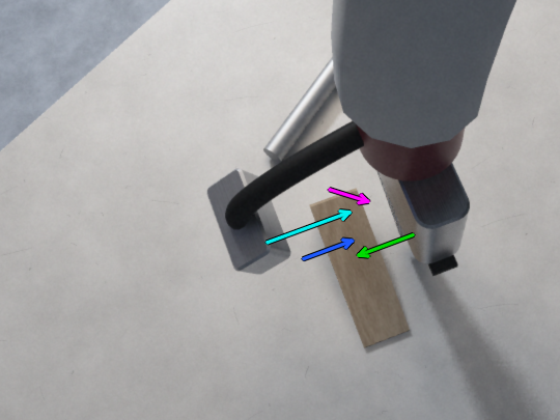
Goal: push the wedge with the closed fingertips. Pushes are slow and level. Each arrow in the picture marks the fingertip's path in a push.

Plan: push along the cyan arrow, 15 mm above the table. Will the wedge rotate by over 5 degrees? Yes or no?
Yes
